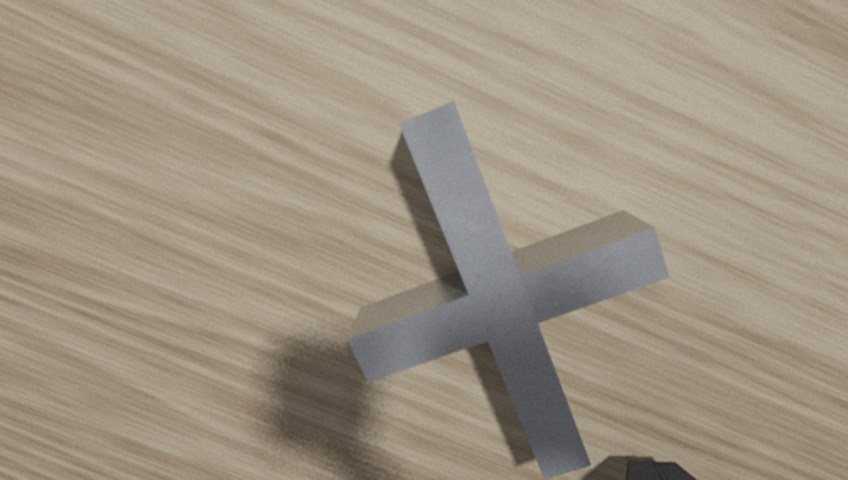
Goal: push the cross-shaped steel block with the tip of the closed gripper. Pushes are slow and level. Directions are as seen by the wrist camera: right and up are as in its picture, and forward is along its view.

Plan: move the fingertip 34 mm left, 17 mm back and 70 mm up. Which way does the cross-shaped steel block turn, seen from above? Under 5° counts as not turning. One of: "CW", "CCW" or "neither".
CCW
